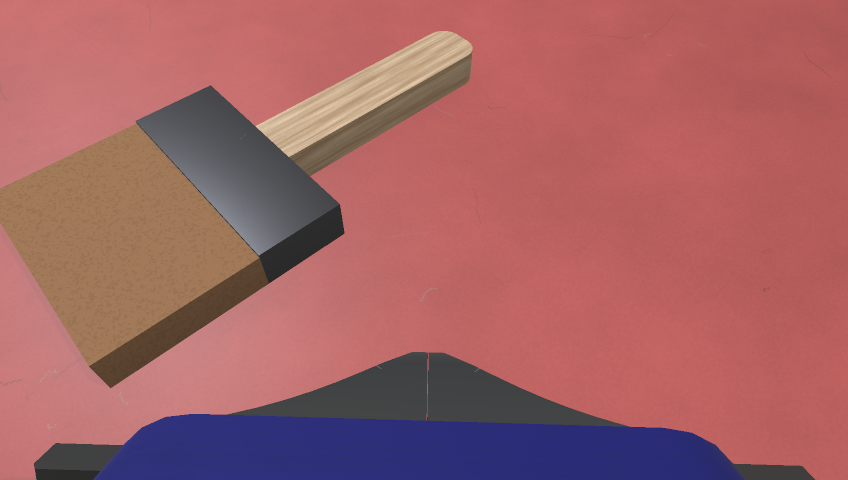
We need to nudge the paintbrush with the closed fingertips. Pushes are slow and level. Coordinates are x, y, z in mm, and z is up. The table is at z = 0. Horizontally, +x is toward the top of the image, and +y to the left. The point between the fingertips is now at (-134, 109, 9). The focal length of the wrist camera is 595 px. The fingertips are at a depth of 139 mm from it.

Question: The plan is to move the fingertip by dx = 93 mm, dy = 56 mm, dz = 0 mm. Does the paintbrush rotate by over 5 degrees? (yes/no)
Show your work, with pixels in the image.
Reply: The push goes from (428, 361) to (257, 101).
In the image, it goes mostly up.
The center of mass is at (238, 175). Projected to the push's height, it's at (236, 169).
The push's line passes right of the center of mass.
Pushing up, right of the center of mass, turns it counterclockwise.
Answer: yes

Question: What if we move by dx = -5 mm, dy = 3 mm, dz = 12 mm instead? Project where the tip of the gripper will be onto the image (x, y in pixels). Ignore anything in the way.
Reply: (416, 356)
